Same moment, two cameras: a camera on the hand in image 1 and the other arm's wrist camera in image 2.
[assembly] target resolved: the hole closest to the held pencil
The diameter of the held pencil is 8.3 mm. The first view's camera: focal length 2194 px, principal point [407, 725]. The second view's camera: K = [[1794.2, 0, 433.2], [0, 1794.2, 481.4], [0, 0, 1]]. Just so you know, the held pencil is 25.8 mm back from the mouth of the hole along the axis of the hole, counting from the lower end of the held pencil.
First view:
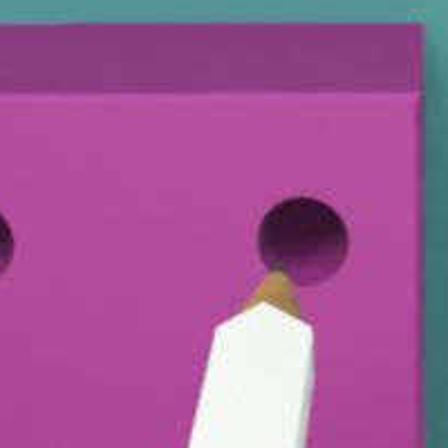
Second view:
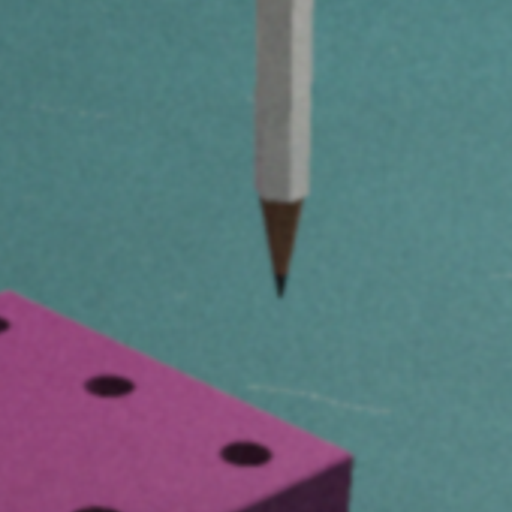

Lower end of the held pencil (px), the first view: [281, 266]
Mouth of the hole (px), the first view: [303, 241]
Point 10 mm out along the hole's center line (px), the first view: [296, 275]
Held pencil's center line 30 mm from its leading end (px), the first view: [253, 424]
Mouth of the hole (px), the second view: [246, 454]
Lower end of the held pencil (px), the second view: [280, 297]
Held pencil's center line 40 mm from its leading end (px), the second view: [283, 47]
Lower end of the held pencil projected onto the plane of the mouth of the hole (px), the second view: [270, 442]
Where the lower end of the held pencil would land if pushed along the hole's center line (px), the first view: [299, 180]
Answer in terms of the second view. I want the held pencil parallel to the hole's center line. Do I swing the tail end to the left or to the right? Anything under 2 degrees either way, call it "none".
Right
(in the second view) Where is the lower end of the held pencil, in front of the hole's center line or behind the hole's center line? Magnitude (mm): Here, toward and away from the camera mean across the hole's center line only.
Behind, 5 mm
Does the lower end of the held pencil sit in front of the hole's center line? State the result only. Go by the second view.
No
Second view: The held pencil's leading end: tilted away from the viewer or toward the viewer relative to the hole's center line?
Away
